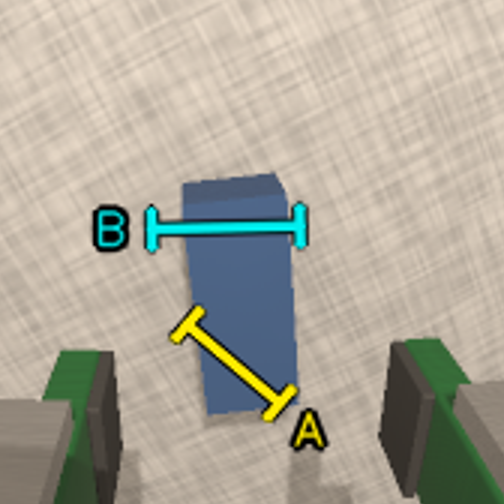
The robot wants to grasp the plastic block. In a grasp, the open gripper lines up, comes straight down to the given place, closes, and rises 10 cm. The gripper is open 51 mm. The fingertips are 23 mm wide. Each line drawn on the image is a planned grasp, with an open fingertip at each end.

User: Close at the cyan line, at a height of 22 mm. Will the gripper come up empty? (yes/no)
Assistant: no
